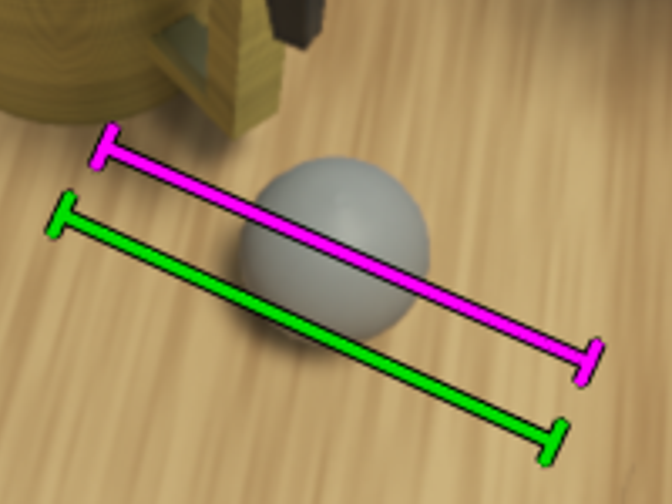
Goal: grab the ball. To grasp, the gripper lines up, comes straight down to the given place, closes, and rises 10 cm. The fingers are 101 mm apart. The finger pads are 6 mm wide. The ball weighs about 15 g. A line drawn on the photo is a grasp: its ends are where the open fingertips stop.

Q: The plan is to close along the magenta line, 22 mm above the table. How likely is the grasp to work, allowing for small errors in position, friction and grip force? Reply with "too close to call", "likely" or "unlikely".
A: likely
